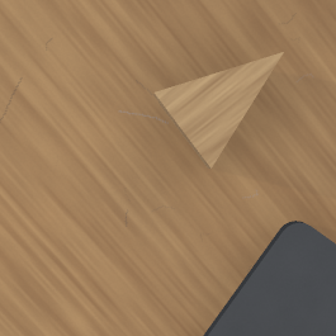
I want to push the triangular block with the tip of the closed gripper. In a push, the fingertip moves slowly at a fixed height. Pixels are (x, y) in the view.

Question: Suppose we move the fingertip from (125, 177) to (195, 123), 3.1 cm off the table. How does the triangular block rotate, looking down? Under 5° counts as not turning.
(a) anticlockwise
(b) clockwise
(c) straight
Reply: c

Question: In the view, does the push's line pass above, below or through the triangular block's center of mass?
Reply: Through it

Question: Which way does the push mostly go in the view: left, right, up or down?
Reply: right
